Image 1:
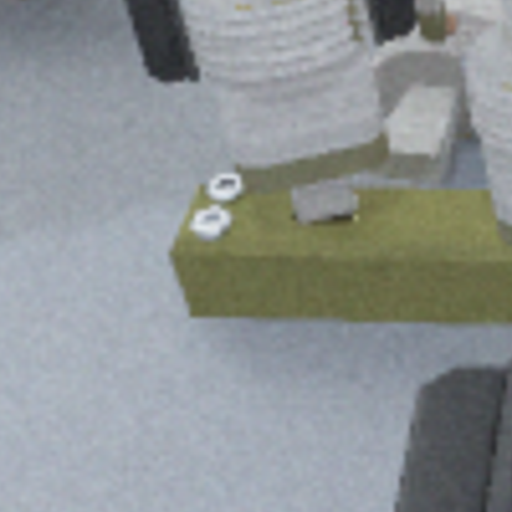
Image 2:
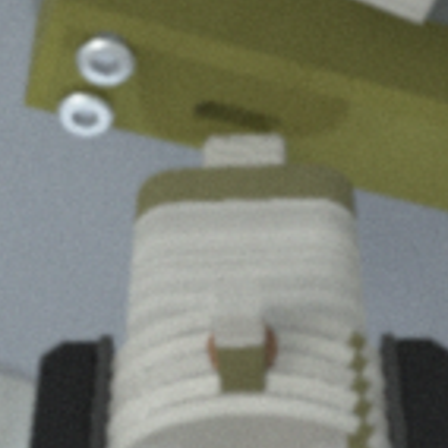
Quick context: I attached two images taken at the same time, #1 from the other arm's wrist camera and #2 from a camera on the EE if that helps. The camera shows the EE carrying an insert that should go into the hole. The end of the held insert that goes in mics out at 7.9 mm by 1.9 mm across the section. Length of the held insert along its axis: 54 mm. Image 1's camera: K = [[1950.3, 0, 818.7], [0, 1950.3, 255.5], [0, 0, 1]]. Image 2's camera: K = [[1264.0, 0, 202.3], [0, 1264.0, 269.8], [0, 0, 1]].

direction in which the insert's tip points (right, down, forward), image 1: [0.04, 0.77, 0.64]
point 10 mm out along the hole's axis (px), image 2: x=238, y=198
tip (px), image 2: x=244, y=142
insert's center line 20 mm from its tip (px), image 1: x=296, y=89
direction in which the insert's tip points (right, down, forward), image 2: [0.02, -0.74, 0.67]
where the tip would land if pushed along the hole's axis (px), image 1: x=329, y=221
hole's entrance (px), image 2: x=238, y=120
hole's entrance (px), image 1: x=323, y=214

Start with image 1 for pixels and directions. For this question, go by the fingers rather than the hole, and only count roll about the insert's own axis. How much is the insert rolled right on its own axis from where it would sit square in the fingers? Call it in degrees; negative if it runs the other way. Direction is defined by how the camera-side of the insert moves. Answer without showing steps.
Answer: 2
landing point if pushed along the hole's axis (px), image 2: x=244, y=131
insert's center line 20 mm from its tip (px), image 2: x=246, y=301

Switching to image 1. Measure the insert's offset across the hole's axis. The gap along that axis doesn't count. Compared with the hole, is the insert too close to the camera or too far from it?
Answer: Too close
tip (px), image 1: x=327, y=213

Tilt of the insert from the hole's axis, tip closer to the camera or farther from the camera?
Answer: closer

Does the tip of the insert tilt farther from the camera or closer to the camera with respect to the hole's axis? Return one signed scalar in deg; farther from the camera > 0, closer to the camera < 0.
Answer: -3

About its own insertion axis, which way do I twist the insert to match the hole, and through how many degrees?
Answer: Clockwise, through 23 degrees.
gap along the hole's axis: 1.5 mm
